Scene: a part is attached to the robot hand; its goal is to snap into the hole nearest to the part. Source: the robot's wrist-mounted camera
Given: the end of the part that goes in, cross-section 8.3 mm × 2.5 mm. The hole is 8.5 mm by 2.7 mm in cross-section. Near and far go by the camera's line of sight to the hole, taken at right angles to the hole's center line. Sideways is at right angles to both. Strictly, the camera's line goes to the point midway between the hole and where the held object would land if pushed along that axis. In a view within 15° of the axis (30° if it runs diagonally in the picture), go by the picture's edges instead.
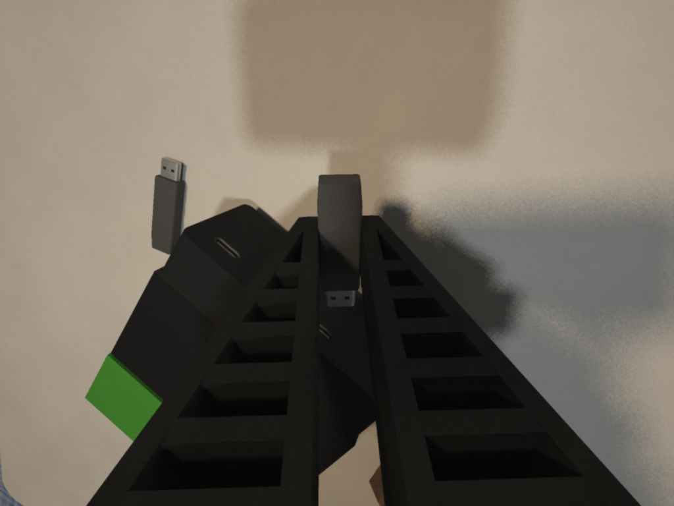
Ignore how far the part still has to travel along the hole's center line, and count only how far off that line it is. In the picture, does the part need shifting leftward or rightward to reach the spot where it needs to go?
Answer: It needs shifting rightward.
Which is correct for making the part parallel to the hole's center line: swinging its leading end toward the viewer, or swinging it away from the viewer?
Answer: toward
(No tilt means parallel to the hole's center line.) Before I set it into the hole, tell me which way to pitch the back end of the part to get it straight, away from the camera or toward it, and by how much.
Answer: Away from the camera by 20°
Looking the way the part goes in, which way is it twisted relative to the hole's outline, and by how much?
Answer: Counterclockwise, 25°
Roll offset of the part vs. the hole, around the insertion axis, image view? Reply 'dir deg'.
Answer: ccw 25
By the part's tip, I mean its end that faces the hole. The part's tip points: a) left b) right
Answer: b
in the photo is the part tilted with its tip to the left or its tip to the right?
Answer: right
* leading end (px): [340, 304]
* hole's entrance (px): [321, 328]
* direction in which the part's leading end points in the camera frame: [0.01, 0.81, 0.59]
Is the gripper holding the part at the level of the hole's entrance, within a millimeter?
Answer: no
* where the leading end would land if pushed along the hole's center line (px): [319, 327]
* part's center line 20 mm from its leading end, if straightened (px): [384, 254]
